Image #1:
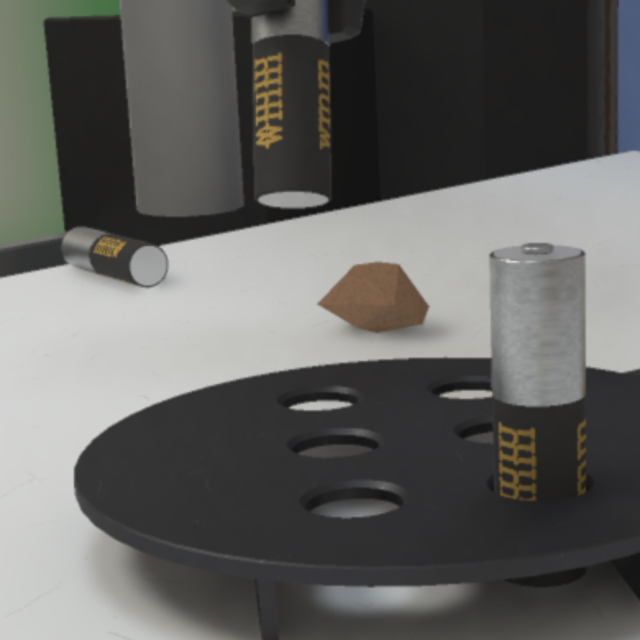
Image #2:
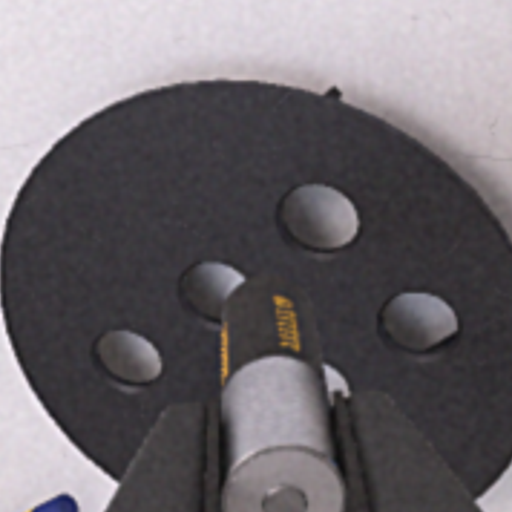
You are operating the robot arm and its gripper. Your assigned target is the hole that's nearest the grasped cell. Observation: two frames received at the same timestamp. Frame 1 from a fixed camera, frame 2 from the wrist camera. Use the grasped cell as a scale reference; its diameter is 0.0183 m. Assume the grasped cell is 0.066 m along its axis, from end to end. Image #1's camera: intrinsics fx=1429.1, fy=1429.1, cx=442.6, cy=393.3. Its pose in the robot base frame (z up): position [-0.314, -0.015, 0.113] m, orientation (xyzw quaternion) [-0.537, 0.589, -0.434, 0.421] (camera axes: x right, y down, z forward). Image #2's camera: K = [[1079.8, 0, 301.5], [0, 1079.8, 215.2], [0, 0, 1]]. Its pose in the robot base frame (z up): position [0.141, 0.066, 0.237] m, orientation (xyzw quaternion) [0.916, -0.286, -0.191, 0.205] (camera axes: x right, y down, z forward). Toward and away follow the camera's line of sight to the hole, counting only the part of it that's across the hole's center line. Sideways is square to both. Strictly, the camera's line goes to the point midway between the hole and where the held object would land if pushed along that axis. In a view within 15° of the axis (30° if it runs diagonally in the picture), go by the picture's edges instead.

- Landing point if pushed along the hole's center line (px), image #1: (304, 394)
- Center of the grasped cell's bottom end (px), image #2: (267, 316)
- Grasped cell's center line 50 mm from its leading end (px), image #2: (279, 446)
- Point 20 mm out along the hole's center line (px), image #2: (297, 265)
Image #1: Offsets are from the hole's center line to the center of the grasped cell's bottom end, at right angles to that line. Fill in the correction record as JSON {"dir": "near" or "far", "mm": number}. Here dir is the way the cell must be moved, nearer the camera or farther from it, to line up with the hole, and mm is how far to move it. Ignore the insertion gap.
{"dir": "near", "mm": 4.0}
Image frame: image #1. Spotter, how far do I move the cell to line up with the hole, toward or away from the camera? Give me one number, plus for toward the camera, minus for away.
+4.0 mm
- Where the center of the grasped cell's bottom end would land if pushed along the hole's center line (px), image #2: (320, 202)
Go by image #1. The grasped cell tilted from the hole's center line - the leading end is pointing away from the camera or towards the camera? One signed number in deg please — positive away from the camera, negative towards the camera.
-21
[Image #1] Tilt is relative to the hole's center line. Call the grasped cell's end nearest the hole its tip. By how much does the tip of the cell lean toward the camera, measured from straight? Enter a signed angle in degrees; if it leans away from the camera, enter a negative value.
21°
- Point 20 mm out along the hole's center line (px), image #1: (316, 317)
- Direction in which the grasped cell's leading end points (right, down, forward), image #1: [0.02, 1.00, -0.09]
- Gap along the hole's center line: 47.8 mm
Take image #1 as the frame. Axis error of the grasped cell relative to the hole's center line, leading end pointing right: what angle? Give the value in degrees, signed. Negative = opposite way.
-2
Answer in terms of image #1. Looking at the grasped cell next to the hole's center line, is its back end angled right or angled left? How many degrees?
Right, 2°
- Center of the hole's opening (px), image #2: (317, 222)
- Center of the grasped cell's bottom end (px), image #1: (293, 200)
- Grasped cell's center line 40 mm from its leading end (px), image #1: (290, 35)
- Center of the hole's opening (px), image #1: (320, 397)
